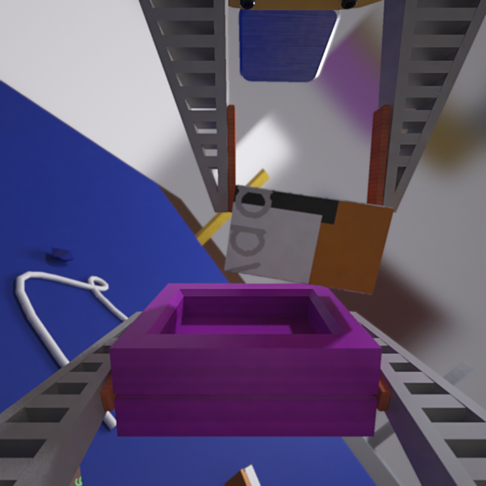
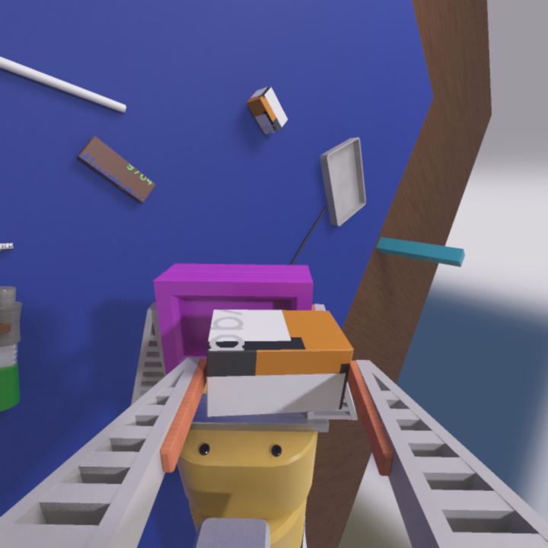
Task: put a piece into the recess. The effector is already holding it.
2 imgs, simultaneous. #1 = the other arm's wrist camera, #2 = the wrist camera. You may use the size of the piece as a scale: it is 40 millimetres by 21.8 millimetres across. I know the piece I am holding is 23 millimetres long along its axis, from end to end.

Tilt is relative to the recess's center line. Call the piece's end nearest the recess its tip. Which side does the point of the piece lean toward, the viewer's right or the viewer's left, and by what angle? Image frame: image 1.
The viewer's left, 8.5°

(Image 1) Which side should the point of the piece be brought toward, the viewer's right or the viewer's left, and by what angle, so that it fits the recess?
The viewer's right, 8.5°

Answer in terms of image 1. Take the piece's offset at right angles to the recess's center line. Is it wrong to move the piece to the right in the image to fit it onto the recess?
Yes

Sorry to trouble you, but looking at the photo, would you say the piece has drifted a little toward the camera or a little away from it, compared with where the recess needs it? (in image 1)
away

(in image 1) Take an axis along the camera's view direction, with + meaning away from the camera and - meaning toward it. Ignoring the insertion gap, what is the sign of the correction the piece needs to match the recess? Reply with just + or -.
-

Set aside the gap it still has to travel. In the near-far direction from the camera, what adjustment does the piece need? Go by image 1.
Move it nearer the camera.
